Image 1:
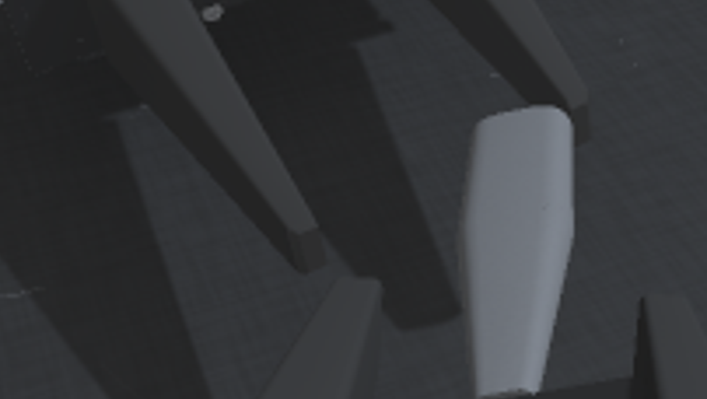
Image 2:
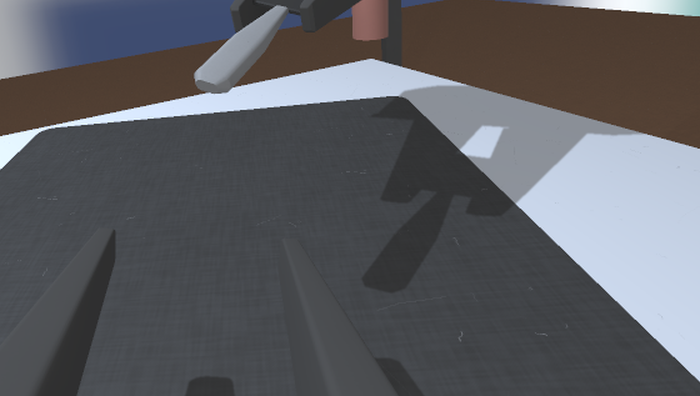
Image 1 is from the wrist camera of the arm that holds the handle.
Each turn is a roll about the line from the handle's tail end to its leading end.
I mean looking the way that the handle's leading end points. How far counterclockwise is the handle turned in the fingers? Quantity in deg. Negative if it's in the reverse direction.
15

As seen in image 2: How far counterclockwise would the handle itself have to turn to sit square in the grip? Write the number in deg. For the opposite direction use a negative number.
15

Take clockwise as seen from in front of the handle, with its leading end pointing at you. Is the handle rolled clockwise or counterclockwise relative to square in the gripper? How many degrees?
15 degrees clockwise
